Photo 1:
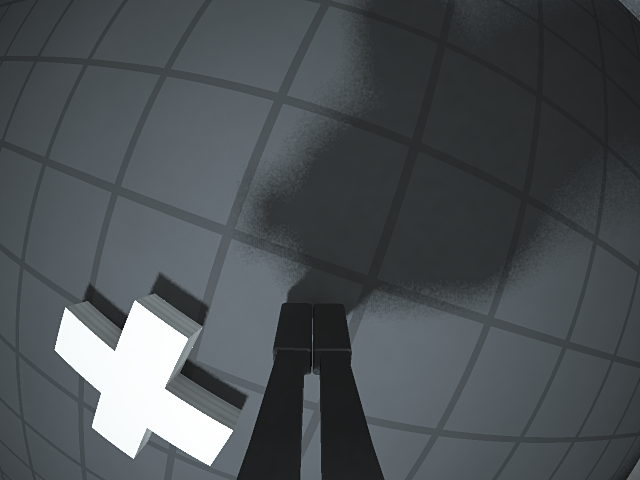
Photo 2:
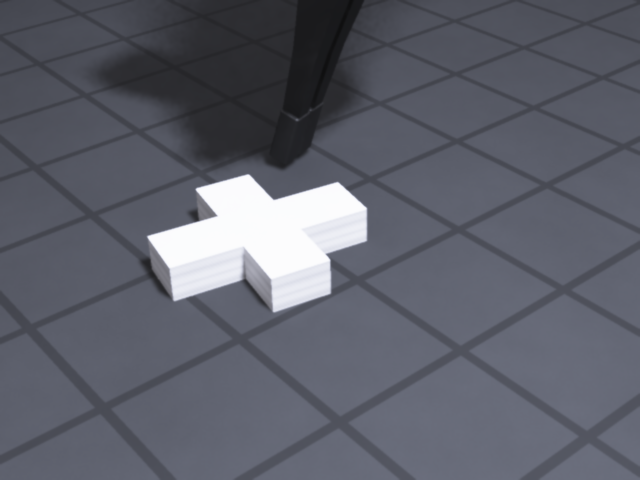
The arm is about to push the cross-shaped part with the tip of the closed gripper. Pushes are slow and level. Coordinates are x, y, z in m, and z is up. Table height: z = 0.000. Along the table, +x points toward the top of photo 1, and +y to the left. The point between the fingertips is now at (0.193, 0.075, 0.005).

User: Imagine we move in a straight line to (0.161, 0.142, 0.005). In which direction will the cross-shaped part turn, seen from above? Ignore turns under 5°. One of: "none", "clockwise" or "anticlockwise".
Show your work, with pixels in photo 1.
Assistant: The push goes from (312, 315) to (154, 381).
In photo 1, it goes mostly left.
The center of mass is at (139, 383).
The push's line passes through the center of mass.
Pushing left, through the center of mass, slides it with almost no turn.
Answer: none

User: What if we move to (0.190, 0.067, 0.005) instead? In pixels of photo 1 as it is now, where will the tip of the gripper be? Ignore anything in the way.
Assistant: (336, 321)

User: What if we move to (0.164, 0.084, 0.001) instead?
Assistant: (290, 380)
